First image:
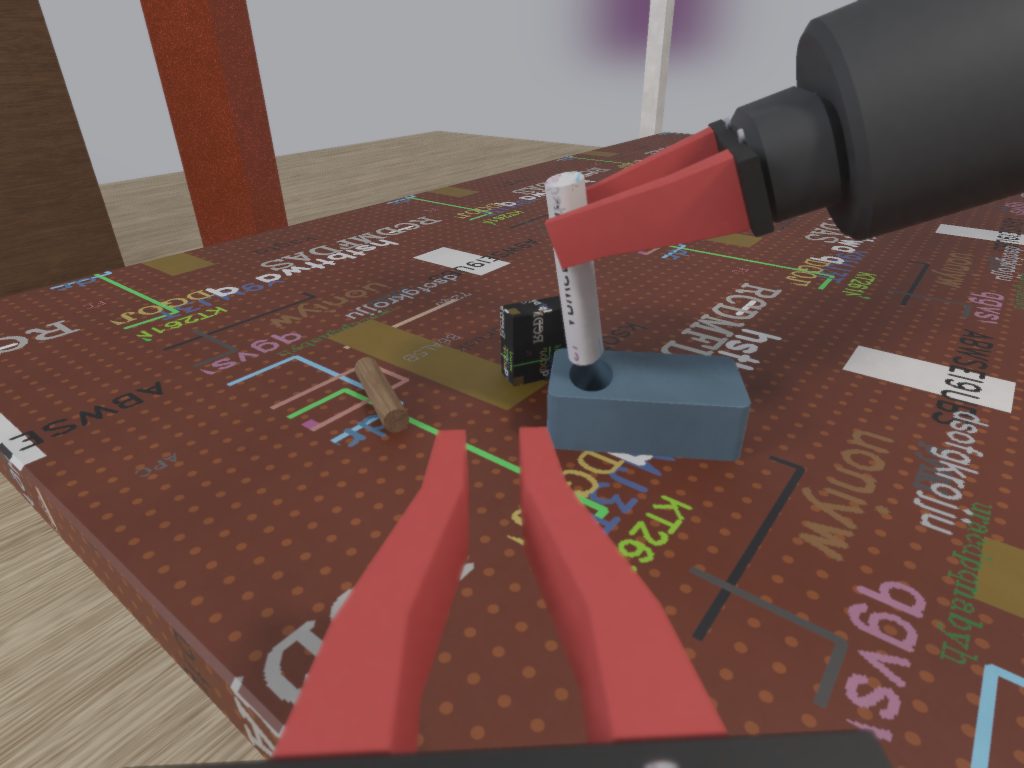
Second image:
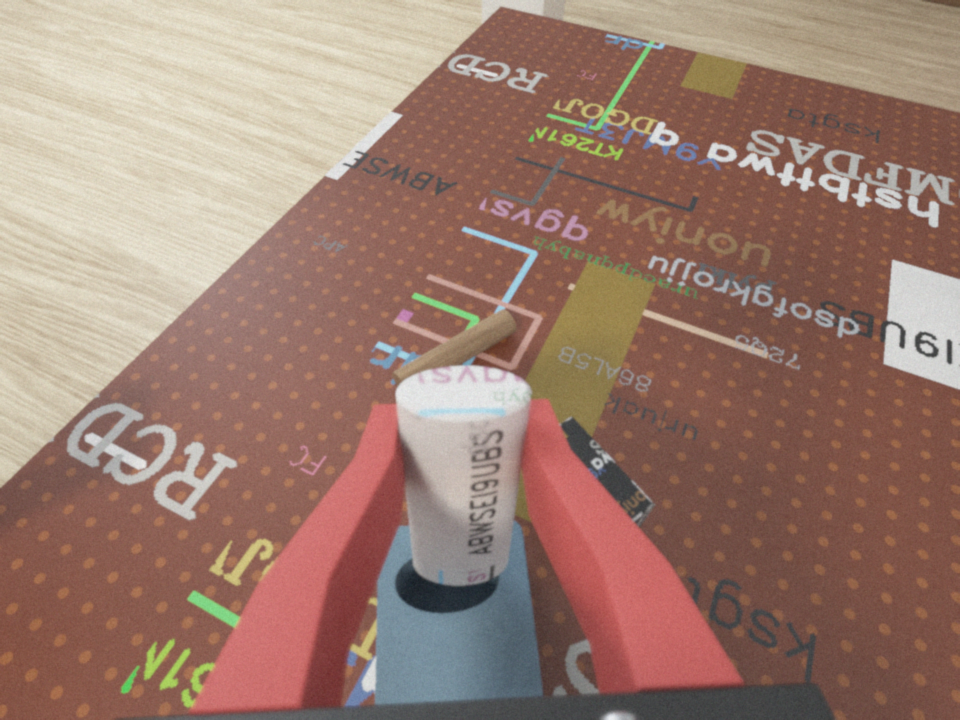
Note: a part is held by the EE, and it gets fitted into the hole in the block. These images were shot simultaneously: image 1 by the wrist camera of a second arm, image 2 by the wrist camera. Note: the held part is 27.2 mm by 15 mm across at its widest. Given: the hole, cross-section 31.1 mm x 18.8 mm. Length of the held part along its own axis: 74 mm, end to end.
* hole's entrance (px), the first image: (591, 373)
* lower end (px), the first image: (586, 353)
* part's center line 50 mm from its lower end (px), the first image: (571, 238)
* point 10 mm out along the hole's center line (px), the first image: (592, 352)
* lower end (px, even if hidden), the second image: (460, 561)
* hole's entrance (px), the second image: (447, 579)
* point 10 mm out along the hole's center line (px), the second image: (446, 569)
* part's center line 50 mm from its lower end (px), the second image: (462, 459)
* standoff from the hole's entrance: 8 mm
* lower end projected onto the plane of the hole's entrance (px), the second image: (460, 569)
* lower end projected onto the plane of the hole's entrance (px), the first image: (585, 368)
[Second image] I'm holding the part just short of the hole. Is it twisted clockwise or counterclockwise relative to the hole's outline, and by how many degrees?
Clockwise, 1.9 degrees.
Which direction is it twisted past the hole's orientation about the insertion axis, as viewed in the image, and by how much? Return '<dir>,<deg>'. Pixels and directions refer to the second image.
clockwise,1.9
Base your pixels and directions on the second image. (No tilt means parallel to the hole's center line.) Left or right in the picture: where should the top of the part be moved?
Left
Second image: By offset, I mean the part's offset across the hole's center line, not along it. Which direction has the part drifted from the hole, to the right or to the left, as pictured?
It has drifted to the right.
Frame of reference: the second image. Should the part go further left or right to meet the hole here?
left
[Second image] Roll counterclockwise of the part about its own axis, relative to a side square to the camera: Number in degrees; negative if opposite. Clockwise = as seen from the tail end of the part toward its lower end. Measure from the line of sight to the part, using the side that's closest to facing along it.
2.6
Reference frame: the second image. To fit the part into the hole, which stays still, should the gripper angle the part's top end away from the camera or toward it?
Angle the top end 9.2 degrees toward the camera.
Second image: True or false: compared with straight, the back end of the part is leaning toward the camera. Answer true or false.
false
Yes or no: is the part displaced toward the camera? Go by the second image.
No
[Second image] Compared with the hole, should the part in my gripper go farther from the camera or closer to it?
It should go closer to the camera.
